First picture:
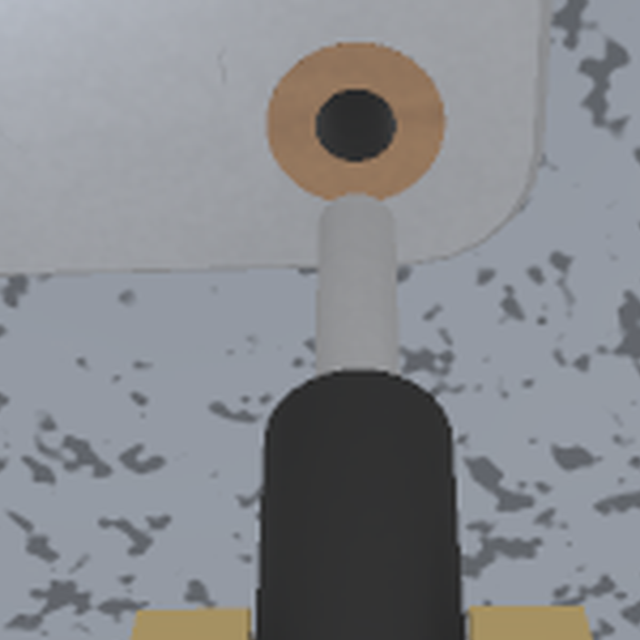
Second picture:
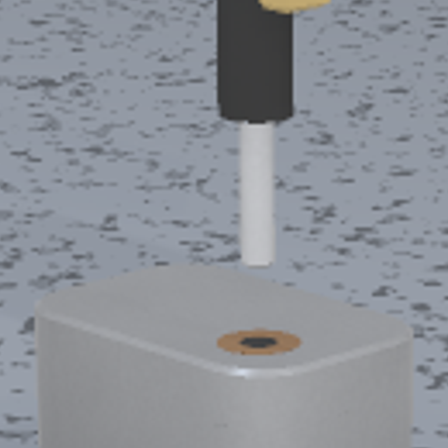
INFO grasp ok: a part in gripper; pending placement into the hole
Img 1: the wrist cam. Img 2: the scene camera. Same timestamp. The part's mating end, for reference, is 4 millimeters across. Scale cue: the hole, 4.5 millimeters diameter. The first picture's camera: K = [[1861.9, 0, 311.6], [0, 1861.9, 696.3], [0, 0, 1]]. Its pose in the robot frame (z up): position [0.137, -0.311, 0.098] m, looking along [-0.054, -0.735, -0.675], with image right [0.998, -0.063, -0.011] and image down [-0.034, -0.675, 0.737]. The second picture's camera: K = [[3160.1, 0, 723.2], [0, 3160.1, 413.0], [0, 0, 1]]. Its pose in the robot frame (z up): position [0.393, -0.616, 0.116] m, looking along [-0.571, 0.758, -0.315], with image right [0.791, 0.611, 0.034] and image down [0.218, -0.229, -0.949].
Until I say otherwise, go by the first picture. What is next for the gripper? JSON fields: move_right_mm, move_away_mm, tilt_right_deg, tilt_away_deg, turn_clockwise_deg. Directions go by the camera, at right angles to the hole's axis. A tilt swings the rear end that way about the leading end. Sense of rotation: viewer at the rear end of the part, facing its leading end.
{"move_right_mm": 0.0, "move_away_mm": 0.0, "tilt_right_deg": 0, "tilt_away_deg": 0, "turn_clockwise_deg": 0}
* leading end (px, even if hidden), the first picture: (356, 221)
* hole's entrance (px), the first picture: (355, 125)
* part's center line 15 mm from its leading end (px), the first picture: (357, 403)
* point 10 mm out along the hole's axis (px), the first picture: (356, 228)
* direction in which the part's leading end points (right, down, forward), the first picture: [0.01, -0.74, 0.68]
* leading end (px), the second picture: (257, 265)
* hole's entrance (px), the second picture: (258, 342)
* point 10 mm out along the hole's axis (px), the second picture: (257, 260)
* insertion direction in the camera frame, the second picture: [-0.03, 0.95, 0.31]
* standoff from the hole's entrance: 9.4 mm
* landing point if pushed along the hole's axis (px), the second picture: (258, 342)
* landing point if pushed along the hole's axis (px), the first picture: (355, 125)

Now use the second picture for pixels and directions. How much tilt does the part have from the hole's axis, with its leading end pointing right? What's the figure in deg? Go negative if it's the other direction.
0

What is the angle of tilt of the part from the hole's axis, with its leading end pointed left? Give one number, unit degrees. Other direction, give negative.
0
